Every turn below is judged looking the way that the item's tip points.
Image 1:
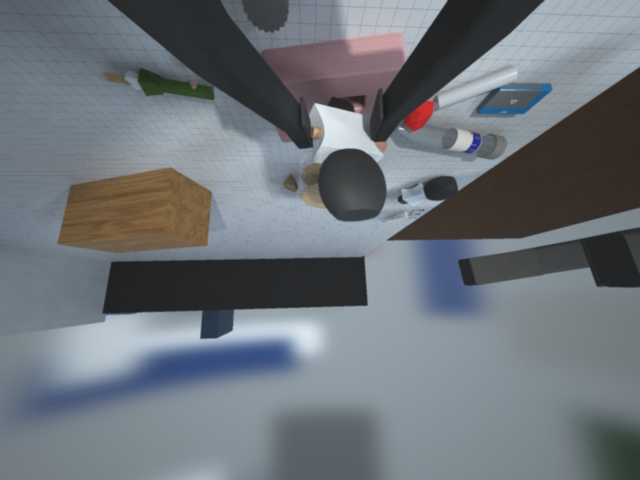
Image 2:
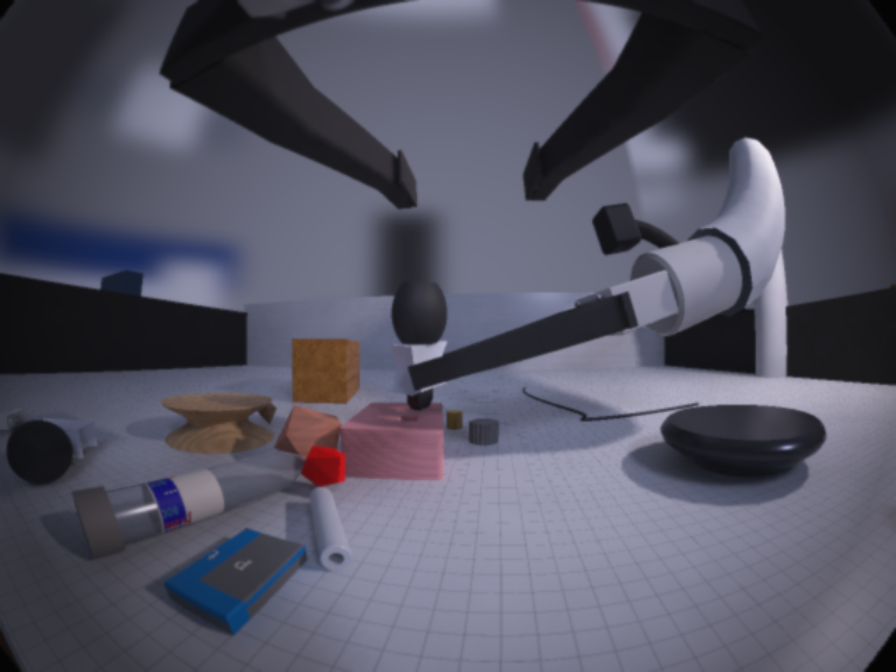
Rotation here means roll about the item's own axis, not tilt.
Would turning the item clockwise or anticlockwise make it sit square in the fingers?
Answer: anticlockwise
